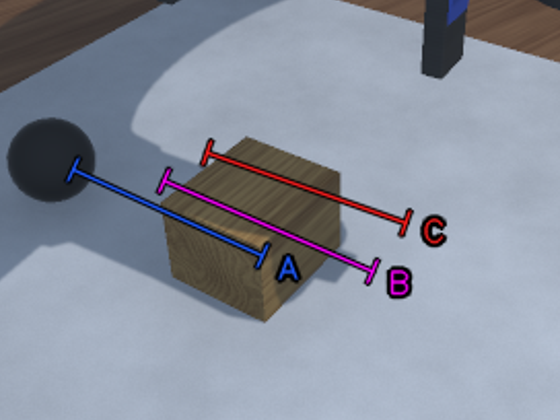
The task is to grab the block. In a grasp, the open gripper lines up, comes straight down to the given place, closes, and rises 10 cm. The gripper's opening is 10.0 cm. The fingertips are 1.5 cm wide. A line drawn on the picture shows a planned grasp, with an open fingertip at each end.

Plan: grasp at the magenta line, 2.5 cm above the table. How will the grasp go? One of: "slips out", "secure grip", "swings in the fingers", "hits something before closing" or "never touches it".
secure grip
